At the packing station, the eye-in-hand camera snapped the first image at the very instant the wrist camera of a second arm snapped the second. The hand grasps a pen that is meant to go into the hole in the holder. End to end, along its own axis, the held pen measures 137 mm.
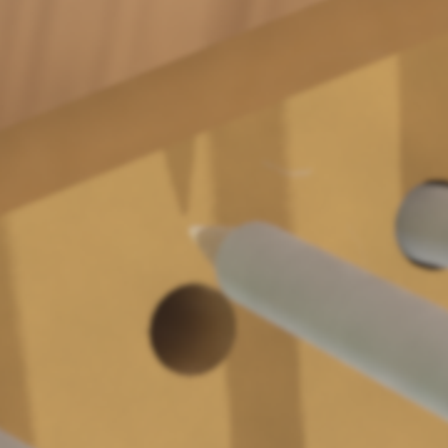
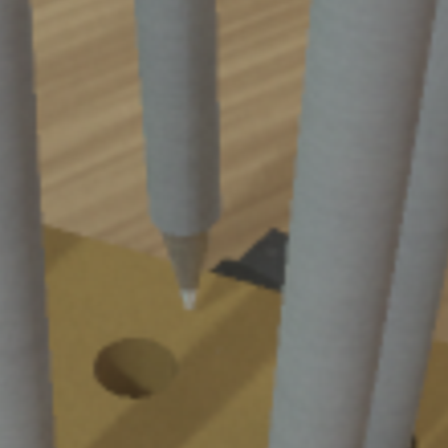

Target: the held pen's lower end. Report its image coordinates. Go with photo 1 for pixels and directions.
(192, 230)

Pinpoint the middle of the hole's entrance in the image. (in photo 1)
(192, 329)

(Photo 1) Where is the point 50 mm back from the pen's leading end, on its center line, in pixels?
(415, 347)

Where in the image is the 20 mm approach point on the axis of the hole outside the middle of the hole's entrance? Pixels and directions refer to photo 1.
(271, 359)

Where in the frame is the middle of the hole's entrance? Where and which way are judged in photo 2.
(135, 367)

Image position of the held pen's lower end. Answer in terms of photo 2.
(189, 307)

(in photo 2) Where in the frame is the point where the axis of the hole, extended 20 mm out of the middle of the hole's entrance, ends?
(135, 234)

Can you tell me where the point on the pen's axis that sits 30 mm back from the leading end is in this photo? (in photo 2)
(180, 110)

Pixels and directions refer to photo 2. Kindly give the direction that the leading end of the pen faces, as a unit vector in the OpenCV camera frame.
[0.02, 0.60, 0.80]

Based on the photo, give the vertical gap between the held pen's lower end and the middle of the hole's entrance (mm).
1.7 mm

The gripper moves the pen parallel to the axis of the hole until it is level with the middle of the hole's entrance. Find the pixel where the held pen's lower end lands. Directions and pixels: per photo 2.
(189, 318)

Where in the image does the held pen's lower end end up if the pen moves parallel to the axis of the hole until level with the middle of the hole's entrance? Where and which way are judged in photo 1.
(185, 229)

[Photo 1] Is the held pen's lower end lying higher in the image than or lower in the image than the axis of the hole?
higher

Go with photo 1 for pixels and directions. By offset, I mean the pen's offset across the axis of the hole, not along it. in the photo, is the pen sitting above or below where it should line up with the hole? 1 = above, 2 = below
1

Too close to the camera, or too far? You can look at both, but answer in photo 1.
Too close.

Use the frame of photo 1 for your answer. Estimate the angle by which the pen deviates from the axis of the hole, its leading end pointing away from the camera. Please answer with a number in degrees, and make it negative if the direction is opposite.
-2

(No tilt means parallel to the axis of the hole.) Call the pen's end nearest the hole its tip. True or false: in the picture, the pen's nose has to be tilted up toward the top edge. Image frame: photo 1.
False

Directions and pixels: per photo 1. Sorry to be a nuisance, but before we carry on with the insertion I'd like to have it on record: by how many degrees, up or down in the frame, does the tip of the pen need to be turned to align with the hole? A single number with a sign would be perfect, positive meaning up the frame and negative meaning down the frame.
-5°

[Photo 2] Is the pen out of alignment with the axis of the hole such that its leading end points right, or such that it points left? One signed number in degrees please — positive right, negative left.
3

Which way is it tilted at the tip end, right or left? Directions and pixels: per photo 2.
right
